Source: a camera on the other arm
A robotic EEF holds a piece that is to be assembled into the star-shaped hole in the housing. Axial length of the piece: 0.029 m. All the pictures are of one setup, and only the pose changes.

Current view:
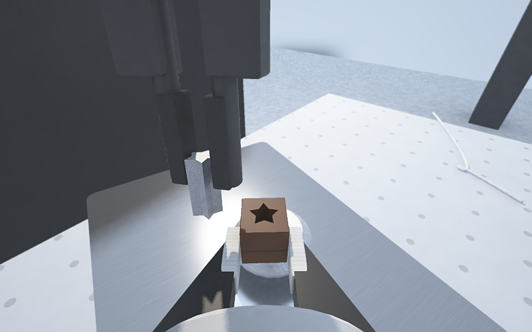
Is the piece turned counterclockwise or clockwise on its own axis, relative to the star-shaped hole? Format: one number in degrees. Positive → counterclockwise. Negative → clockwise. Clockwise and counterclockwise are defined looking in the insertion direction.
-23
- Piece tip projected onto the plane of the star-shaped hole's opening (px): [208, 212]
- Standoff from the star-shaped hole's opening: 1 mm

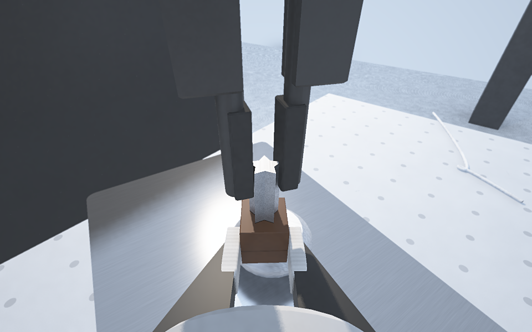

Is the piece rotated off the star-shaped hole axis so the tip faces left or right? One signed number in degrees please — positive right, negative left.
0

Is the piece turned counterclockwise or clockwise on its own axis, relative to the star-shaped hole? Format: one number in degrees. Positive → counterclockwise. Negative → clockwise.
0
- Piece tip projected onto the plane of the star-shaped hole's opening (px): [264, 213]
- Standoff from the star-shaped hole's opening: 0 mm

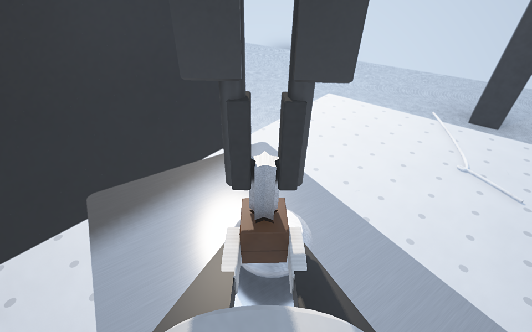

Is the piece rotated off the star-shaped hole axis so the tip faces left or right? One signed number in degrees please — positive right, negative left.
-1

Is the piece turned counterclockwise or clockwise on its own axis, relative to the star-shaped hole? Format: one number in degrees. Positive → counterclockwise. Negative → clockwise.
-1
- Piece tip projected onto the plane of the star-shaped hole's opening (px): [263, 213]
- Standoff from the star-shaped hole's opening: 2 mm

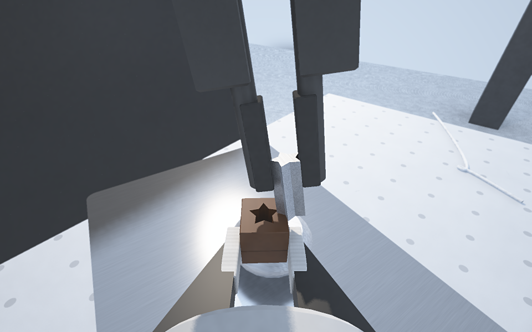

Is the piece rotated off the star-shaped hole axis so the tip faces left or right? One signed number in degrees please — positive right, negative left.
9

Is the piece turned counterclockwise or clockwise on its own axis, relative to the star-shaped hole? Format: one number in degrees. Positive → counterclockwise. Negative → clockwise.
15
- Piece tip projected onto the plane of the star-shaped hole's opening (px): [291, 213]
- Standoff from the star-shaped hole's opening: 1 mm

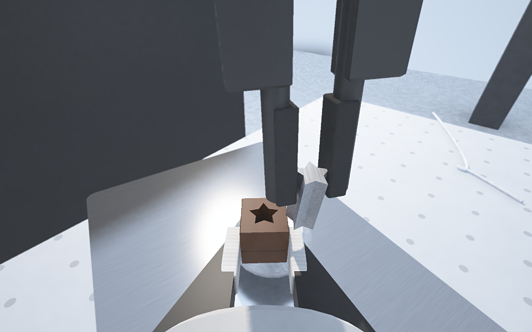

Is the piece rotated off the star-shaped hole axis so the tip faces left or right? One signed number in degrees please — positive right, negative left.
-4

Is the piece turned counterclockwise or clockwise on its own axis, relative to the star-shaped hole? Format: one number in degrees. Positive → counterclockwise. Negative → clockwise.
3
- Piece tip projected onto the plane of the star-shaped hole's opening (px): [300, 223]
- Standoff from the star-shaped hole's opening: 3 mm

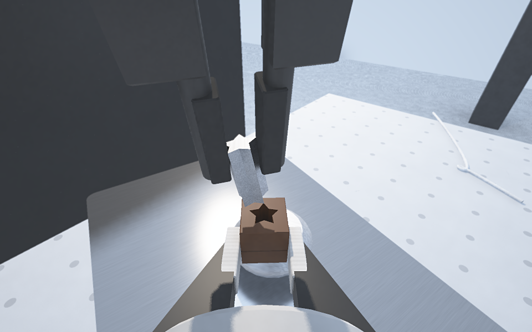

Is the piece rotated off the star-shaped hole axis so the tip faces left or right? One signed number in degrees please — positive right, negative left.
11

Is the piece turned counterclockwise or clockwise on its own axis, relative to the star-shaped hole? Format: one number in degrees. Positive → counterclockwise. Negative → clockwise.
3
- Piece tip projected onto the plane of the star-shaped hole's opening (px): [254, 213]
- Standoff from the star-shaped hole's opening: 11 mm

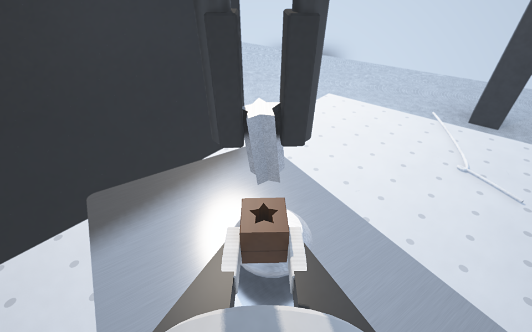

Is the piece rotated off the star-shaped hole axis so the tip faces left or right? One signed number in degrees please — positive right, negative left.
6

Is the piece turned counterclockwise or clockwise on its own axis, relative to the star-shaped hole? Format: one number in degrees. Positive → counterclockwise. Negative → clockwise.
1
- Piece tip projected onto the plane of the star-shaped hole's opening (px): [267, 222]
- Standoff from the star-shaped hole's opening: 29 mm

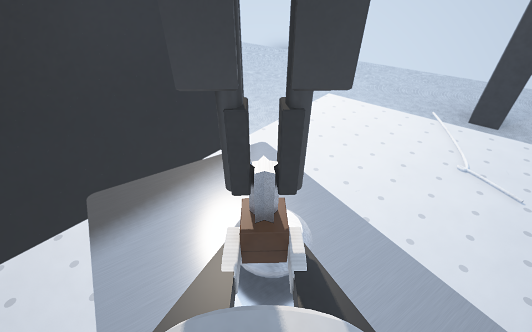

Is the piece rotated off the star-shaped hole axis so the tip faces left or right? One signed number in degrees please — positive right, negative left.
0

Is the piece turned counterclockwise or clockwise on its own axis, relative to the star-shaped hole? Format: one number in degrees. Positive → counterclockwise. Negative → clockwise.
0
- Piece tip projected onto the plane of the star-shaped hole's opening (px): [263, 213]
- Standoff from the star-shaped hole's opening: 0 mm
